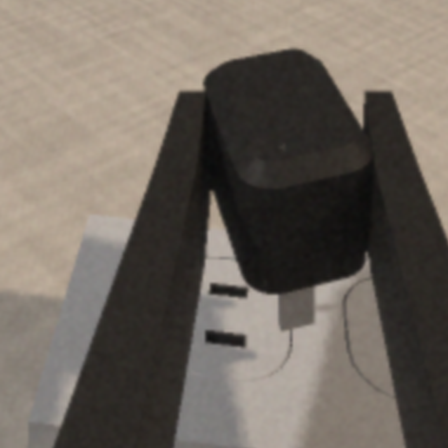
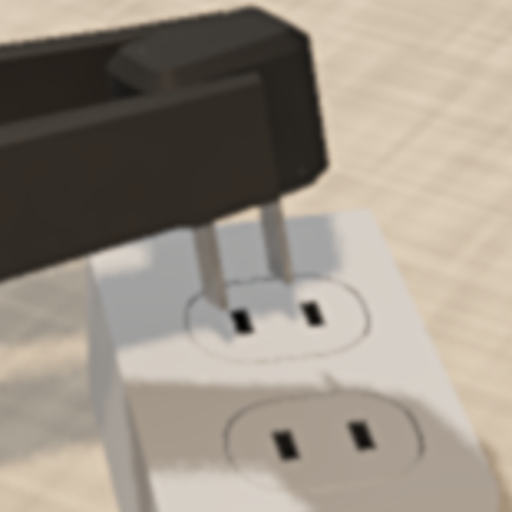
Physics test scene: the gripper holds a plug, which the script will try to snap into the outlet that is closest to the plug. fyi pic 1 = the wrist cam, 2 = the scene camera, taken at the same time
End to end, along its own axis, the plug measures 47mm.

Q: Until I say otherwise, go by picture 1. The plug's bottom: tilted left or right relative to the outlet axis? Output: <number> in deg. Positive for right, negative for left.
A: +7.3
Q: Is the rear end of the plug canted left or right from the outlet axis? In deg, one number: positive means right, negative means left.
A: -7.3
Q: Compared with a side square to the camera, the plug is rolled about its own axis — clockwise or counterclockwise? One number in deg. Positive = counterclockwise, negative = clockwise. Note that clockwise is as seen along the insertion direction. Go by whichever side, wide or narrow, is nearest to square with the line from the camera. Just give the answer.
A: +17.4
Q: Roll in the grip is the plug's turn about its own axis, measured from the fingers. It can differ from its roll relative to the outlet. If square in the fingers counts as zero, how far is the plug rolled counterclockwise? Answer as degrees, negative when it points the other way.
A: +17.6
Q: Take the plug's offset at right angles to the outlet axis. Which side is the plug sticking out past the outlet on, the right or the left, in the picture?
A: right
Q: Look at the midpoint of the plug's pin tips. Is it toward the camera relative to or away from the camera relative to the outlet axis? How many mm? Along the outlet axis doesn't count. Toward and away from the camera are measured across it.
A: toward, 6 mm
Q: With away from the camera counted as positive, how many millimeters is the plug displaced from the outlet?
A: -6 mm
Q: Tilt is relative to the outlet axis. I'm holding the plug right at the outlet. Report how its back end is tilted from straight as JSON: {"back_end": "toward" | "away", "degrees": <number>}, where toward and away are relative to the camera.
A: {"back_end": "toward", "degrees": 8.5}
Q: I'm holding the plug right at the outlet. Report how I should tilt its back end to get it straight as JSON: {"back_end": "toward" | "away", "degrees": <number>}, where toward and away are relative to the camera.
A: {"back_end": "away", "degrees": 8.5}
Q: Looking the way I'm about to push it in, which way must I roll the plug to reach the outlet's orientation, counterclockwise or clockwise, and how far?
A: Clockwise, 17.6°.
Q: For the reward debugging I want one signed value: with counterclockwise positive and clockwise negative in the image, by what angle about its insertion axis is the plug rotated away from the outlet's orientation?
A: 17.6°
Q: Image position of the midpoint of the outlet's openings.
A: [227, 313]
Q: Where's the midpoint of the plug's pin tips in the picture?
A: [285, 297]
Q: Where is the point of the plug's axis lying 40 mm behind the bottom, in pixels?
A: [283, 134]
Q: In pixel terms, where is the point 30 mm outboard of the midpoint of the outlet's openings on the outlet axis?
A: [243, 192]
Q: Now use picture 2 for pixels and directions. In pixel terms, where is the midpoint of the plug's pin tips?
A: [249, 292]
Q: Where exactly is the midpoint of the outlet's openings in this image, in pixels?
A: [277, 317]
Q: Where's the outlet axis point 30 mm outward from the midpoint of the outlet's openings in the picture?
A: [280, 172]
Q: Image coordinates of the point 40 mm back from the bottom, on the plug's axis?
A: [213, 76]
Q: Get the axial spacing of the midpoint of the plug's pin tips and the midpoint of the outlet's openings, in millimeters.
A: 13 mm
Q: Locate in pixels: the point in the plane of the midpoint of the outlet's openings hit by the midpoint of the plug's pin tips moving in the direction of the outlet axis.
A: [249, 354]
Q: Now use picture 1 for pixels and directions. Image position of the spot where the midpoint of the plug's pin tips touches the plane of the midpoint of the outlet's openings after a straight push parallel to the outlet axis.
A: [277, 348]
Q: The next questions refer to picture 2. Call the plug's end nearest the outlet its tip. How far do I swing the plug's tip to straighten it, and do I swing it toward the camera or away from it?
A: 6.4°, away from the camera
